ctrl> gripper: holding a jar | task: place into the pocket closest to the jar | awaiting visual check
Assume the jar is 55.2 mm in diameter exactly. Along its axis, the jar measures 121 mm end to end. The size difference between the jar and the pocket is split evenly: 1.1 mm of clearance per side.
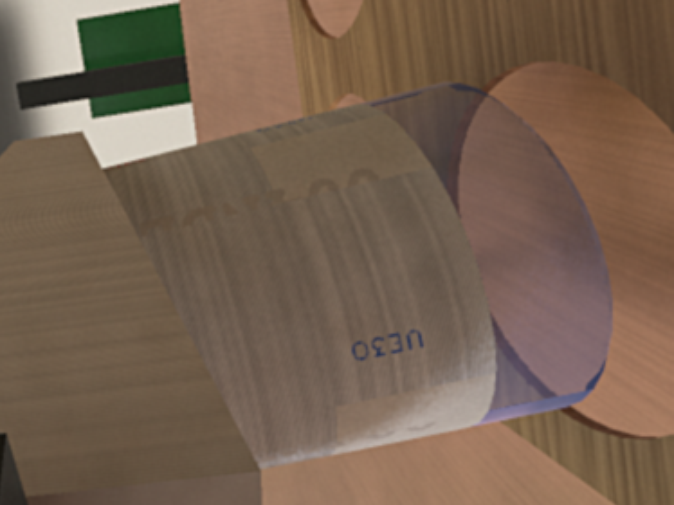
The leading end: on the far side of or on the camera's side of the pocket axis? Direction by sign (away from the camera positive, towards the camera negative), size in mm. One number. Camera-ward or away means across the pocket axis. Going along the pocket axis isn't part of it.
+7
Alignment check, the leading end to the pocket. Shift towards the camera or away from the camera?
Towards
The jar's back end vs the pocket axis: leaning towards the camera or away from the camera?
Away
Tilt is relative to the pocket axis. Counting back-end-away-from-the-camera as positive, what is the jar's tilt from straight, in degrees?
3 degrees
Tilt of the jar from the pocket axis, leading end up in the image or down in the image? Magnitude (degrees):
Up, 5 deg
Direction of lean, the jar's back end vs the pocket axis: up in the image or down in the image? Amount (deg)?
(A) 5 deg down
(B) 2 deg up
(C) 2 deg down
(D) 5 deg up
A
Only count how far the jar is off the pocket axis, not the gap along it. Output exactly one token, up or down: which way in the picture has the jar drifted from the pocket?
up
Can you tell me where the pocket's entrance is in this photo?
x=551, y=243
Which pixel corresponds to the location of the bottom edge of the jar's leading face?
x=547, y=389
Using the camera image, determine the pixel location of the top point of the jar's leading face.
x=438, y=98
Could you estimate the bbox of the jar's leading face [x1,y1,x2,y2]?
[412, 91, 611, 391]
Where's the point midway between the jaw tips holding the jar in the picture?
x=76, y=275
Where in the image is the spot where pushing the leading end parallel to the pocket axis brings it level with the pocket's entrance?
x=517, y=232
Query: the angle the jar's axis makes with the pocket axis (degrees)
6 deg
